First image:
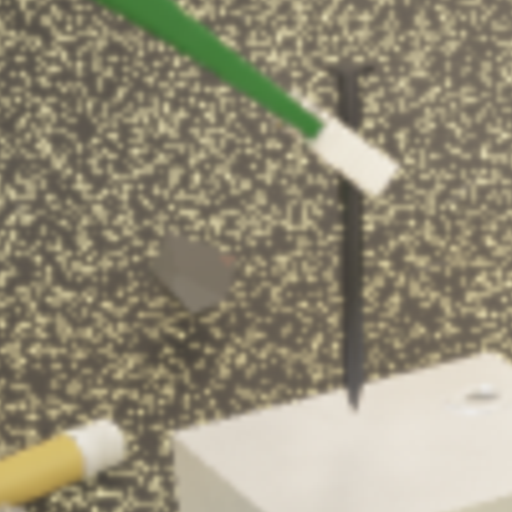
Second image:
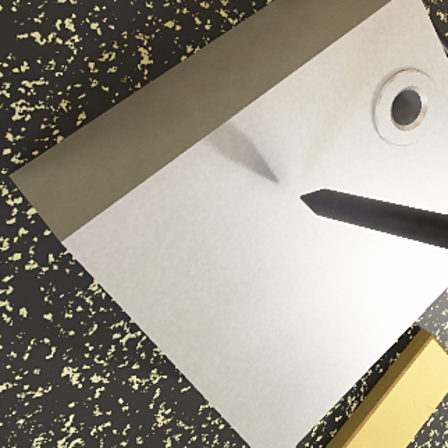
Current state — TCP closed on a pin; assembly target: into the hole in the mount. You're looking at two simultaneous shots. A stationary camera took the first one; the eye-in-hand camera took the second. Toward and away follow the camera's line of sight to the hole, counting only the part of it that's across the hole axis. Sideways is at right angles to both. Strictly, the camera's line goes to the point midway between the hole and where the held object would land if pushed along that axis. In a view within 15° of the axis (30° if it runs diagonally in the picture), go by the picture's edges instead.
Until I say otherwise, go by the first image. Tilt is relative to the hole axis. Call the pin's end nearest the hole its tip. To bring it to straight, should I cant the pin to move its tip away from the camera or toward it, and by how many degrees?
Tip away from the camera, 10°

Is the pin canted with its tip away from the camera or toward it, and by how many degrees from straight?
Tip toward the camera, 10°

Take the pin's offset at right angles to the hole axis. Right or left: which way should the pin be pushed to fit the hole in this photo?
It should be pushed to the right.

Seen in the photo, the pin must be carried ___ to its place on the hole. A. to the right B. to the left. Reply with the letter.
A

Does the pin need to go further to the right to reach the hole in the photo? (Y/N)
Y

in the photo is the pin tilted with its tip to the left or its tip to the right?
left

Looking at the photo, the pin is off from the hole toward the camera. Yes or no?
Yes

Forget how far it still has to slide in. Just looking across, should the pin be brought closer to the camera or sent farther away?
farther away

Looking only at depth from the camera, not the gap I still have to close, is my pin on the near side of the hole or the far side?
It's on the near side.
